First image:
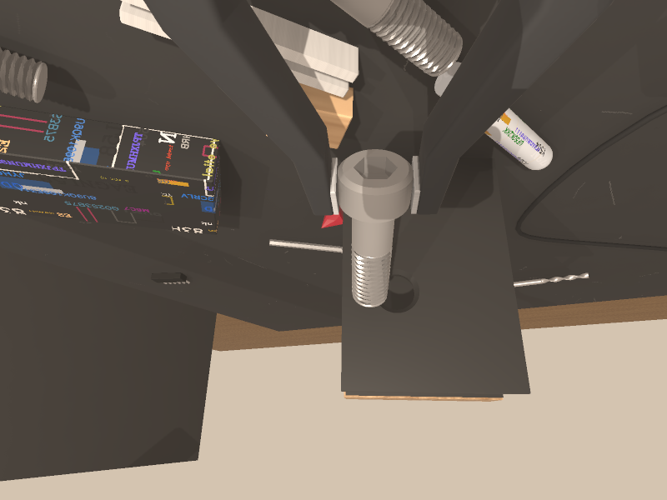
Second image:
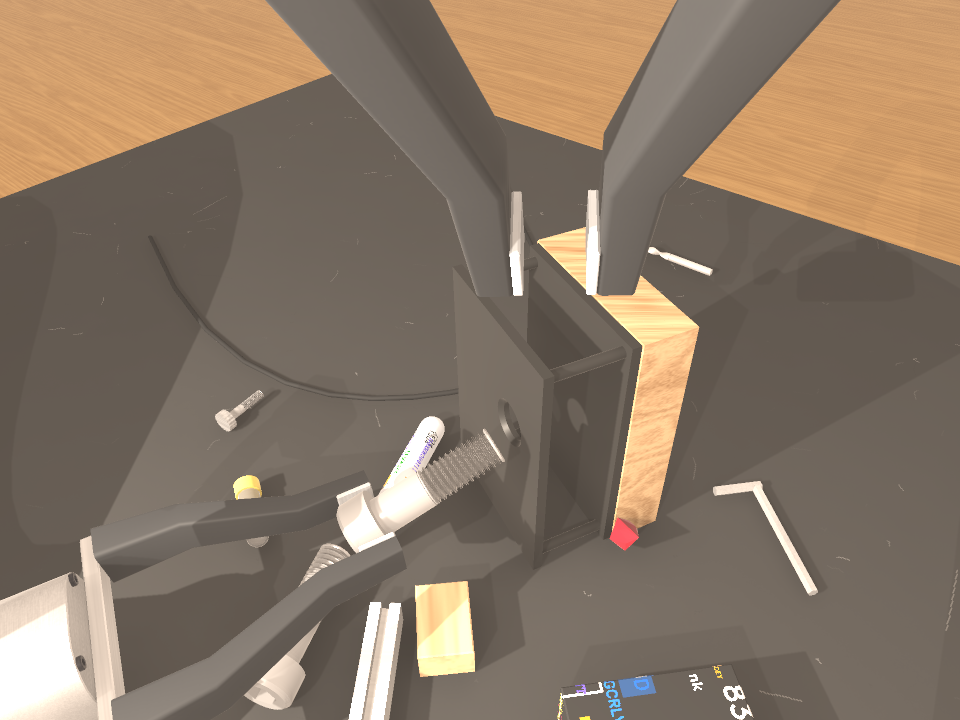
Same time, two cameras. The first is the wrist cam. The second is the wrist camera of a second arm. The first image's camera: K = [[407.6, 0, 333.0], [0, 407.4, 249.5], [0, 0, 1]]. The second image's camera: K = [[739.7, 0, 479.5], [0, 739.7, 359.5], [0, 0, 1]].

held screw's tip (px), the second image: (495, 444)
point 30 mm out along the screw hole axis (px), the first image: (401, 269)
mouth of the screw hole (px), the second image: (509, 422)

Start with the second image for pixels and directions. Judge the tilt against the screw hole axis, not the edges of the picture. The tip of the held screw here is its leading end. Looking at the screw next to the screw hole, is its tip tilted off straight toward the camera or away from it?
Its tip is tilted off toward the camera.

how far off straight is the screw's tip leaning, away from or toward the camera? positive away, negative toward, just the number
-18°
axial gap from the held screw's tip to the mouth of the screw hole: 0.0127 m
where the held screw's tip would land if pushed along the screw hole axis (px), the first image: (369, 301)
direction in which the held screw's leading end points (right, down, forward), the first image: [0.04, 0.69, 0.72]

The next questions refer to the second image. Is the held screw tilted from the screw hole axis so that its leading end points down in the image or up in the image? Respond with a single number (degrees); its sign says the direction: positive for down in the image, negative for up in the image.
-12

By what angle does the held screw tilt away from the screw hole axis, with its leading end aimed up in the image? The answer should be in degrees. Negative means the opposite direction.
12
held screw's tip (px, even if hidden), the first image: (369, 293)
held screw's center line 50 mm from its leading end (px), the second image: (388, 512)
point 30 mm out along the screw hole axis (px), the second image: (443, 446)

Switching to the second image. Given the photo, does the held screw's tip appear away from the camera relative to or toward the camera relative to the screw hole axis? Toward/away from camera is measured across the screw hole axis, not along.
toward

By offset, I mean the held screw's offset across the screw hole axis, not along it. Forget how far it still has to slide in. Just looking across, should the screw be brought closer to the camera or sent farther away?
farther away
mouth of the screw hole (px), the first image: (396, 290)
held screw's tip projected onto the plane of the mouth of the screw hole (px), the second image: (523, 434)

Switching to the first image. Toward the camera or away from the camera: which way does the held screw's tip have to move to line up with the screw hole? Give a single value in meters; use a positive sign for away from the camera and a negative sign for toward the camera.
0.0070

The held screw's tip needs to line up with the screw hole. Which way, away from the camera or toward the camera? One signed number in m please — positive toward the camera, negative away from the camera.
-0.0070
